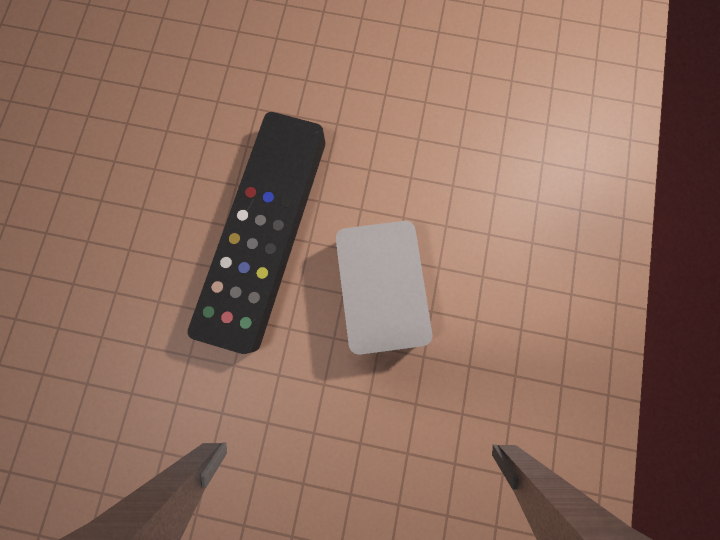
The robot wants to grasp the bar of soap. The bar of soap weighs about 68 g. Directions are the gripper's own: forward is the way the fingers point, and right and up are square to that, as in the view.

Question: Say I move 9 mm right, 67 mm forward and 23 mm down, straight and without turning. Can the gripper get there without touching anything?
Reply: Yes

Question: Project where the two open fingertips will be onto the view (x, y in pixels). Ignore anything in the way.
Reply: (293, 409) and (459, 410)

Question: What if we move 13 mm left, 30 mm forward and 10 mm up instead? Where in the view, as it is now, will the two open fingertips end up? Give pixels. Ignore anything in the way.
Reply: (222, 382) and (434, 383)

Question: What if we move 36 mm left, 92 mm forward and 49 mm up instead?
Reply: (224, 273) and (376, 274)

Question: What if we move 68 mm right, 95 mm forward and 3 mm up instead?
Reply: (396, 347) and (542, 348)

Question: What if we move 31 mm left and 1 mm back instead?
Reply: (135, 447) and (401, 449)

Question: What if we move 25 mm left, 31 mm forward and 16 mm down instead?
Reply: (198, 436) and (405, 438)

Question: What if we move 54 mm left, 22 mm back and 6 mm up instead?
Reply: (1, 476) and (327, 479)

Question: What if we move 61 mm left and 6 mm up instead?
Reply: (49, 430) and (315, 432)

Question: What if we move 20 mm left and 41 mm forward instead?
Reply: (218, 392) and (414, 393)
